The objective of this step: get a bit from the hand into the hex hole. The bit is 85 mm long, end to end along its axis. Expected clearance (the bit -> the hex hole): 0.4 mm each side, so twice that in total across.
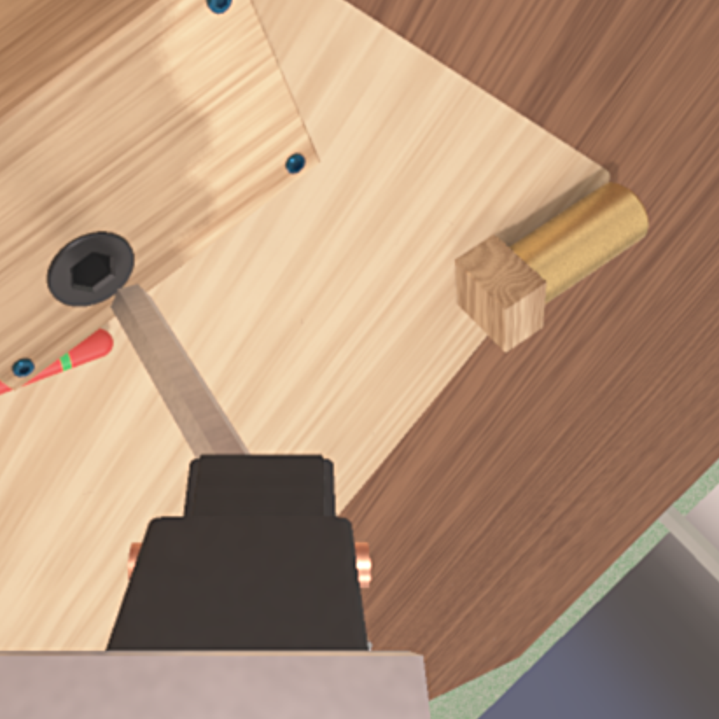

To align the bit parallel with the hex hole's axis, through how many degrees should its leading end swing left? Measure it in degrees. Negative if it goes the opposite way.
2

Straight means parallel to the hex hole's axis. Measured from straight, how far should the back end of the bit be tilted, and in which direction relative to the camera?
10°, away from the camera

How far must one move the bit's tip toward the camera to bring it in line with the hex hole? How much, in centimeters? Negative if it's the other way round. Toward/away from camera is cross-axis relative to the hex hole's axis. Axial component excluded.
0.38

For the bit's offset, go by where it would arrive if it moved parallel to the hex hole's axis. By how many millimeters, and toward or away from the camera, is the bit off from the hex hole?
3.8 mm away from the camera.
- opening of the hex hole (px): [93, 272]
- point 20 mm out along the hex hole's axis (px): [137, 339]
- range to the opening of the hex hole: 16.9 cm
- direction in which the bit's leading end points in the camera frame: [-0.45, -0.59, 0.67]
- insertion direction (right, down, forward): [-0.53, -0.67, 0.53]
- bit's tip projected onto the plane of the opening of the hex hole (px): [113, 276]
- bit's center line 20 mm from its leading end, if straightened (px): [176, 369]
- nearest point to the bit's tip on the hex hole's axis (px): [109, 296]
